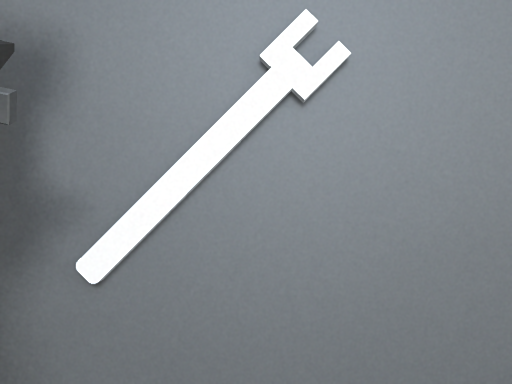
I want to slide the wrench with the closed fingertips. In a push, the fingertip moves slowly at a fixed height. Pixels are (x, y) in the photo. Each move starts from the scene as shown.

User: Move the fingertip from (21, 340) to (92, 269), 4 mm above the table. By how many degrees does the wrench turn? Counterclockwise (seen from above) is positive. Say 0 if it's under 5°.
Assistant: 0

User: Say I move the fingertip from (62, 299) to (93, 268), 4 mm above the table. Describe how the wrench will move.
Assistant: It slides along with almost no turn.

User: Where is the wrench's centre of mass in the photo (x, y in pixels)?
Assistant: (218, 142)

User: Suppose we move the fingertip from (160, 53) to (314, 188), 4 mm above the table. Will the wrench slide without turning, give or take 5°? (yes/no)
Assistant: no

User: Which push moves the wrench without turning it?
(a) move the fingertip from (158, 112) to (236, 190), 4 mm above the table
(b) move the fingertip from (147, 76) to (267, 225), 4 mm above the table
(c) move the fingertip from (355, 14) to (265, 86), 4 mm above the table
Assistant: (c)

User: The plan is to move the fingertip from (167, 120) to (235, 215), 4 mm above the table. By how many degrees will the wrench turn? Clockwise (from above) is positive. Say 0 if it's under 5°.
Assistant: -31

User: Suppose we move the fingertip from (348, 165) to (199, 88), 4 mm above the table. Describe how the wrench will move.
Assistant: It slides, and turns counterclockwise by about 25° (seen from above).

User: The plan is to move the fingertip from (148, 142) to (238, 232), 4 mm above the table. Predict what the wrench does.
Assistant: It slides, and turns counterclockwise by about 35° (seen from above).

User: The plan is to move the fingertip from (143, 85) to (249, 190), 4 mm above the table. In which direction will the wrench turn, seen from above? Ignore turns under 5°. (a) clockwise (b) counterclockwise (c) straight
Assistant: b
